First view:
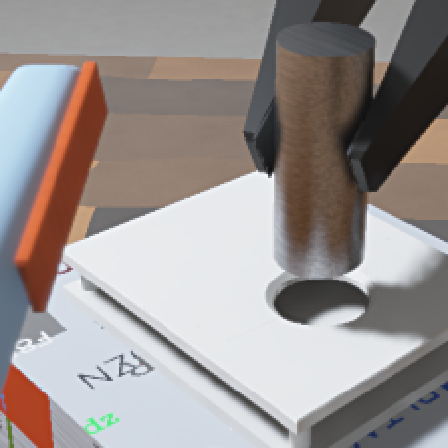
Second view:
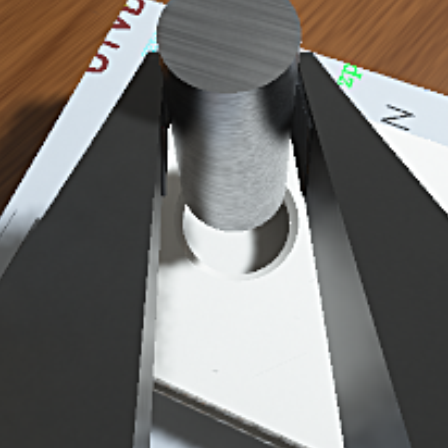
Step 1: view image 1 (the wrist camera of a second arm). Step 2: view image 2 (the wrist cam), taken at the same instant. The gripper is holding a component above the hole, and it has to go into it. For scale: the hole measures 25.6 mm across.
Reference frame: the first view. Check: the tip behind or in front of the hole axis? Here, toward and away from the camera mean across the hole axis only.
in front
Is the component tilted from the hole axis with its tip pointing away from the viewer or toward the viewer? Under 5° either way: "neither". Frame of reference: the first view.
neither
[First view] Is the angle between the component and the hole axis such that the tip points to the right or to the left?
left
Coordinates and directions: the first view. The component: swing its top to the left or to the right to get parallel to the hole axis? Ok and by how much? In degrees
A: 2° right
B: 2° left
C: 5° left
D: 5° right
B
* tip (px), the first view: [318, 252]
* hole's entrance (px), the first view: [321, 293]
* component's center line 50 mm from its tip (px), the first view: [324, 71]
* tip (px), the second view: [233, 180]
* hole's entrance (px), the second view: [236, 217]
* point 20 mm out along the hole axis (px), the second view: [238, 182]
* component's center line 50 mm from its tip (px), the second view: [229, 59]
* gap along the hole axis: 14.1 mm
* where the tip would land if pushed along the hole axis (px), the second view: [232, 204]
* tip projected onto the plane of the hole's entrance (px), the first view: [318, 300]
